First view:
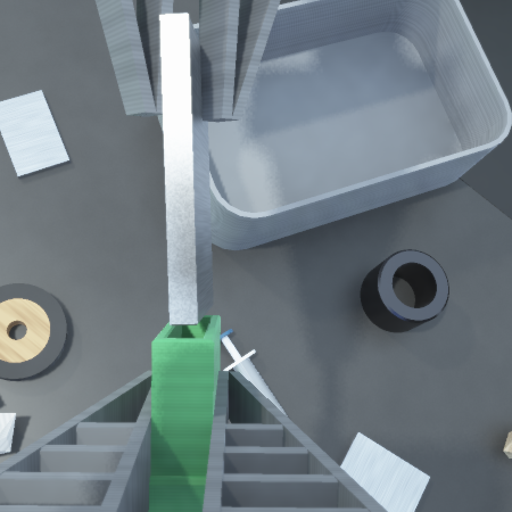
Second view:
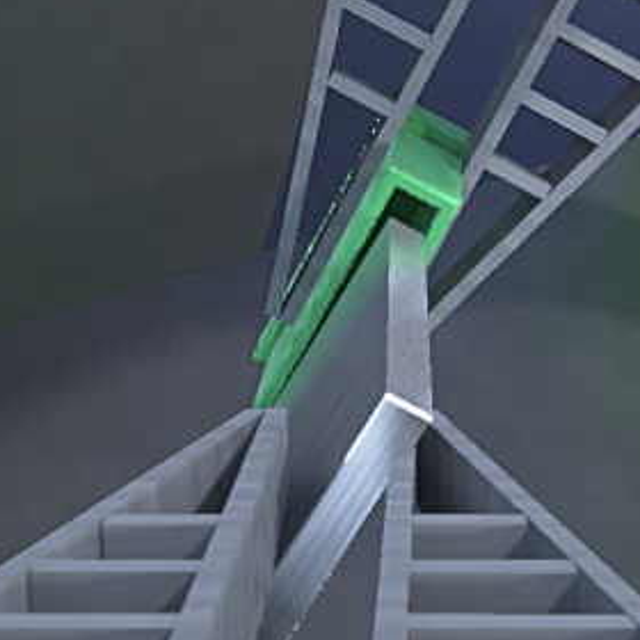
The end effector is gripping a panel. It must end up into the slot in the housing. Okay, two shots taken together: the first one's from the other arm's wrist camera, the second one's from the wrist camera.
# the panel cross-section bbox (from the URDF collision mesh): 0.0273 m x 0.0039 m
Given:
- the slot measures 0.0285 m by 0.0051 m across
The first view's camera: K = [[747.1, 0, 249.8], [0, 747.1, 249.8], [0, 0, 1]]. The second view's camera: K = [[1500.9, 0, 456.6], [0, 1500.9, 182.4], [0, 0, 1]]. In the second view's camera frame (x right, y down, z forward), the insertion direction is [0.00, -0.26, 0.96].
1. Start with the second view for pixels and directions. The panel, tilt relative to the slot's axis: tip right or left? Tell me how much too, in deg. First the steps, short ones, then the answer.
Tip at (339, 335)
30 mm back along its center line: (325, 470)
If it were straight, that would be at (310, 465)
The difference has a component of 15.1 px right
At about 12.05 px/mm, that's 15.1 / 12.05 = 1.3 mm
Its back end leans asin(1.3 / 30) = 2° that way, so its tip points left
Final answer: 2° left
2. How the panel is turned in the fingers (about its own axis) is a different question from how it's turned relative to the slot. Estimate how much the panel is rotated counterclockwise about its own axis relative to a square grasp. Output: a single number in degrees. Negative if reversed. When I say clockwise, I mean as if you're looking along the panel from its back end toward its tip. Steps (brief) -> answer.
Across its tip, its midline runs from (322, 326) to (355, 344)
Square in the fingers, that would run from (319, 335) to (358, 335)
So it's rolled about 31° clockwise
Final answer: -31
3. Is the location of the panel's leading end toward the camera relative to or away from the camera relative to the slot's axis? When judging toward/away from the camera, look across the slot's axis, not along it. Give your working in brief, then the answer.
The second view: tip at (339, 335), slot at (352, 315)
The first view: tip at (194, 314), slot at (191, 325)
Let g be the gap along the axis, d the offset away from the second view's camera, and s the offset to the right in the second view
s ≈ -0.9 mm
In the second view it looks 2.2 mm out along the axis: 0.35 g + 0.94 d + 0.01 s = 2.2
In the first view it looks 1.7 mm out along the axis: 0.99 g + 0.12 d - 0.03 s = 1.7
Solving: g = 1.5 mm, d = 1.8 mm
Final answer: Away
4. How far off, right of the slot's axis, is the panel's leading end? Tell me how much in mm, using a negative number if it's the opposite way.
-0.9
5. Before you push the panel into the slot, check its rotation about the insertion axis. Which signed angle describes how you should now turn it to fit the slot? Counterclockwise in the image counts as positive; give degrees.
+2°
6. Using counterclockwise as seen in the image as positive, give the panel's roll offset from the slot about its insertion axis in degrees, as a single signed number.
-2
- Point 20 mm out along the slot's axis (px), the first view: (192, 195)
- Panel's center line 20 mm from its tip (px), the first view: (190, 187)
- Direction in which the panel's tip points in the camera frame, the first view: [0.03, 1.00, 0.02]
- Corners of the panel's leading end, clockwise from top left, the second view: (390, 216), (423, 234), (290, 449), (257, 431)
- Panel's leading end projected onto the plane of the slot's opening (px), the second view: (340, 330)
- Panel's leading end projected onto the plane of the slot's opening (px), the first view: (194, 323)
